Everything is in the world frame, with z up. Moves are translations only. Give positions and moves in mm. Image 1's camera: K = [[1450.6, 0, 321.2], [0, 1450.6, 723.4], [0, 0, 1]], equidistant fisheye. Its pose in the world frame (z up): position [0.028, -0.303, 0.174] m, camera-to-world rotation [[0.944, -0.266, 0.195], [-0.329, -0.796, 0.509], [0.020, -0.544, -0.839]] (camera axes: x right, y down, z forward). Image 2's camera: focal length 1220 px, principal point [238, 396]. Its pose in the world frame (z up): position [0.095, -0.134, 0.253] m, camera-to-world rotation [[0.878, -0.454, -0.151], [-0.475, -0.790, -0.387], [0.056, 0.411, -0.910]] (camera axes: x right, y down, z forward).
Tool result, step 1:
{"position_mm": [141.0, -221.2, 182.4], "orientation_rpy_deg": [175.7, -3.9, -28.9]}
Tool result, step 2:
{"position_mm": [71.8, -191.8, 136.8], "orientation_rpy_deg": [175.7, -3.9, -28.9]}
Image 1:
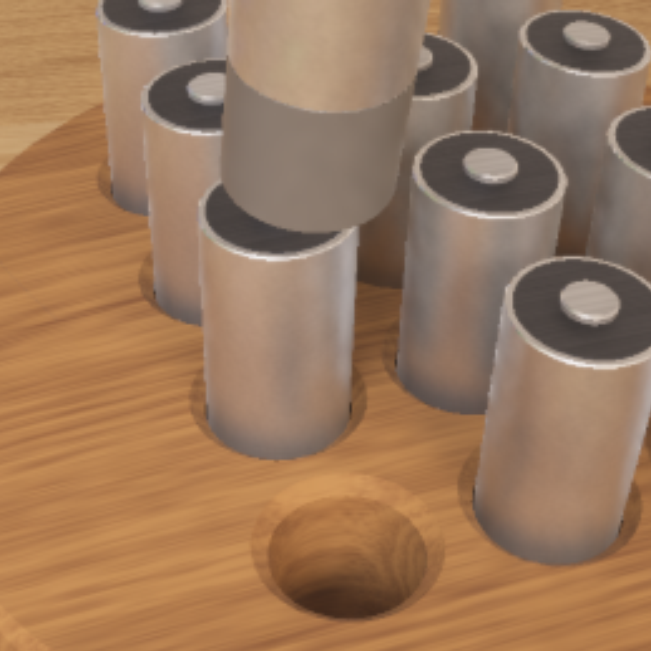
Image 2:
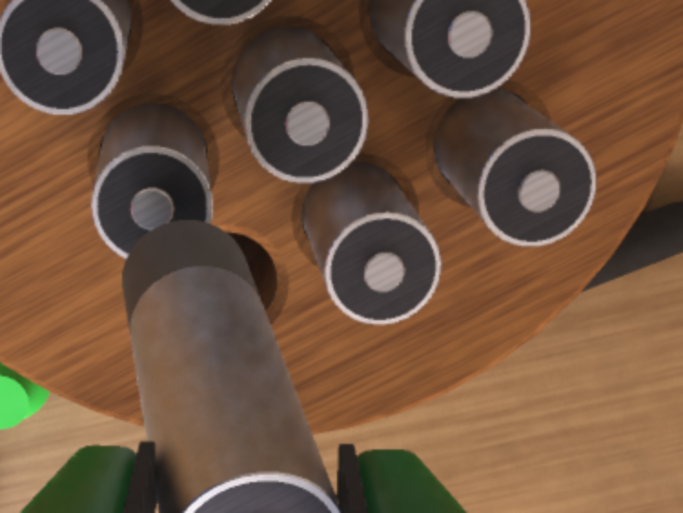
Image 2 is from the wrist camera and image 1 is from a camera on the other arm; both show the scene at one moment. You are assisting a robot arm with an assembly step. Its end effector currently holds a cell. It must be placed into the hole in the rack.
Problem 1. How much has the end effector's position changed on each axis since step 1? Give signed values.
[-69.2, 29.4, -45.6]
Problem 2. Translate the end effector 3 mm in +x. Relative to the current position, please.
[3.0, 0.0, 0.0]
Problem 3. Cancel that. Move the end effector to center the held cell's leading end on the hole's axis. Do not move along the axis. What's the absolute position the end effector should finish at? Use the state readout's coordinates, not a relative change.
[71.4, -209.0, 136.8]
